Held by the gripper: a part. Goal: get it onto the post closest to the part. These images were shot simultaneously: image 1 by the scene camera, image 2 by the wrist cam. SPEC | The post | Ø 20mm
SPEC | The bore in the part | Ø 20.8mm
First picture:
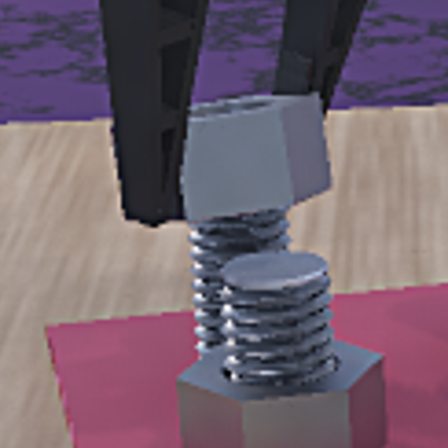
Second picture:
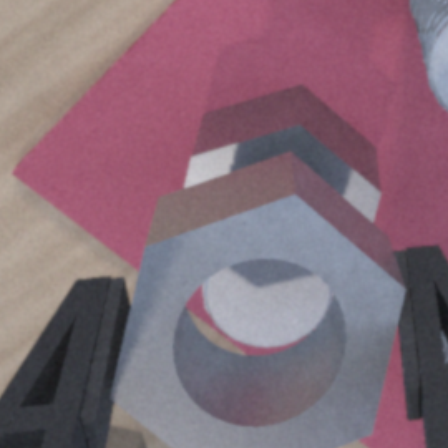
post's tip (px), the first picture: [274, 265]
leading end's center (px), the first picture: [230, 205]
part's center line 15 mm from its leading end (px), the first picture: [217, 121]
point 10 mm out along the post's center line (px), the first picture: [270, 211]
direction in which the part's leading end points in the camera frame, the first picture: [0.12, 0.98, 0.16]
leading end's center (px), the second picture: [260, 281]
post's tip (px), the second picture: [268, 292]
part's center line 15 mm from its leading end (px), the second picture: [260, 334]
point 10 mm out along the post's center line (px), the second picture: [264, 336]
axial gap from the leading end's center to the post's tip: 10 mm
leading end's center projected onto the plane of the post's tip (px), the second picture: [264, 240]
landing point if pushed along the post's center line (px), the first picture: [234, 259]
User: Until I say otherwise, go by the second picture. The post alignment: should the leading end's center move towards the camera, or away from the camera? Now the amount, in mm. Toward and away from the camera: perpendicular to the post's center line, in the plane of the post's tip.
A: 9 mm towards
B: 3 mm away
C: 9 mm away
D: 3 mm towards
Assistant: C
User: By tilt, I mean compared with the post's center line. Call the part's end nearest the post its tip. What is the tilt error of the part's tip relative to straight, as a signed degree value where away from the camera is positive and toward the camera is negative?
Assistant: +10°
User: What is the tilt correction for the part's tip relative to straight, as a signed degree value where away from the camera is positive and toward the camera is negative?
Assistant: -10°
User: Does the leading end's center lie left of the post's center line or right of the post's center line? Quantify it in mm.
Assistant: left, 1 mm
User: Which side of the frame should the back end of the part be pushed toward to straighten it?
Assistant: Left
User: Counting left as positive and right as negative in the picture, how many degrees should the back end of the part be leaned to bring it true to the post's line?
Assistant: 3°
